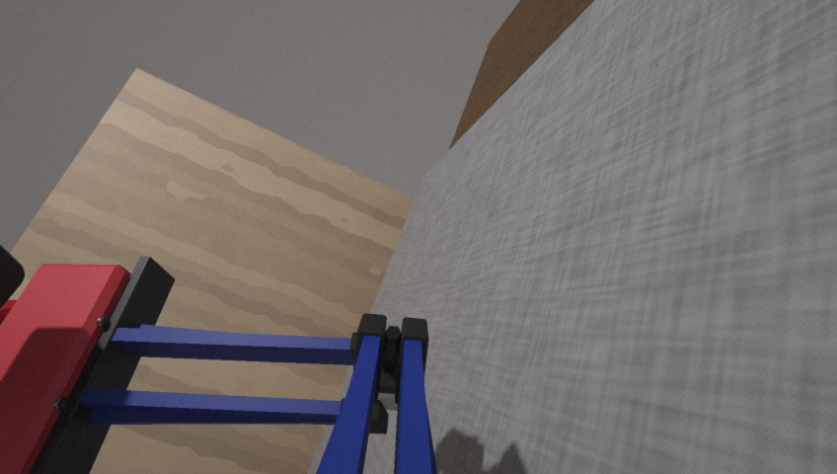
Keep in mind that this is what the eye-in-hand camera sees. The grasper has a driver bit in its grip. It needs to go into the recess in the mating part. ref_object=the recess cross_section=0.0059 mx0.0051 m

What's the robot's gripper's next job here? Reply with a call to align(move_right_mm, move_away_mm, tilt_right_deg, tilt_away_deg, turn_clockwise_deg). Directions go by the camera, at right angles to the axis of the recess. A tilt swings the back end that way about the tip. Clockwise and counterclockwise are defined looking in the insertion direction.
align(0.0, 0.0, 0, 0, 0)

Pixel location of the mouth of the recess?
[389, 366]

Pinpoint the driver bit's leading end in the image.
[389, 365]

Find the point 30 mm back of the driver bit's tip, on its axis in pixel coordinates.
[393, 334]

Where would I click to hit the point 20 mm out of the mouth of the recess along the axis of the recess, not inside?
[391, 347]

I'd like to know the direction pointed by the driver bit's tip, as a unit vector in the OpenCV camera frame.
[-0.09, 0.56, 0.82]

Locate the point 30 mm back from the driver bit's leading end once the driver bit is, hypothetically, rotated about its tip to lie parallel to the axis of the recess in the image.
[393, 334]

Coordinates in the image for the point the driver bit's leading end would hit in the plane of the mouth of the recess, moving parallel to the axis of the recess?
[389, 366]

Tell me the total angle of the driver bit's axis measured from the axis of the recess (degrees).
0.0°
